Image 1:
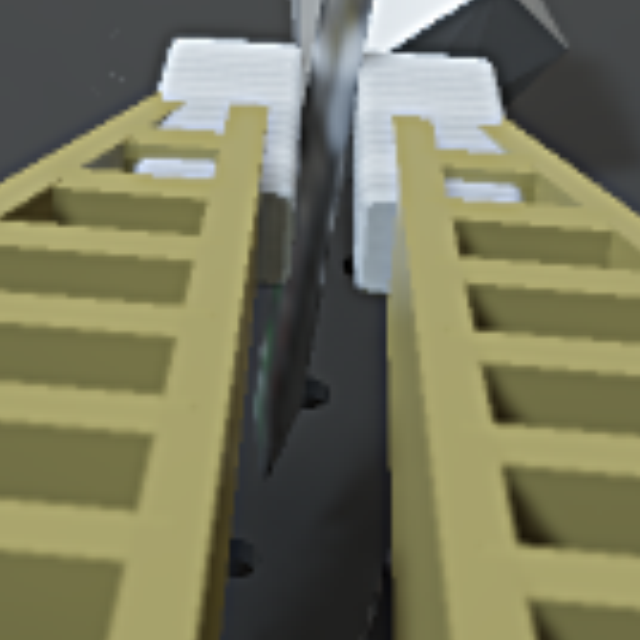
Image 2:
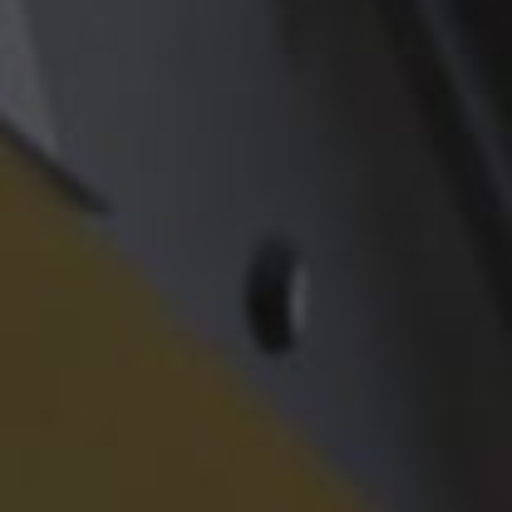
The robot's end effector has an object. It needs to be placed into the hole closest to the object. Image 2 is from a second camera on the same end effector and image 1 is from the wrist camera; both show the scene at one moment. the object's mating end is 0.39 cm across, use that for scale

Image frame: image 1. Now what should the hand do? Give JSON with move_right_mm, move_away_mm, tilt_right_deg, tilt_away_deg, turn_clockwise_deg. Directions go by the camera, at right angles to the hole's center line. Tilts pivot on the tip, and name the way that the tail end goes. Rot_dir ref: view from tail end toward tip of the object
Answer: {"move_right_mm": -2.2, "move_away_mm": 0.1, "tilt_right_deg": -7, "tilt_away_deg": -15, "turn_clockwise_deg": 0}
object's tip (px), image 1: [263, 477]
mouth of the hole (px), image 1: [230, 557]
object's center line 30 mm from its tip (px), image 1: [330, 95]
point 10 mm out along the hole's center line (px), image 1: [236, 449]
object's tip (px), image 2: [108, 215]
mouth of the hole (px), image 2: [274, 295]
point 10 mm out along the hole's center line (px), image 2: [33, 249]
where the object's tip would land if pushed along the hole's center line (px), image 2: [296, 251]
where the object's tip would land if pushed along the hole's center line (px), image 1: [258, 560]

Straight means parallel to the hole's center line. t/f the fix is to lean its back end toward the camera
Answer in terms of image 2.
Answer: true
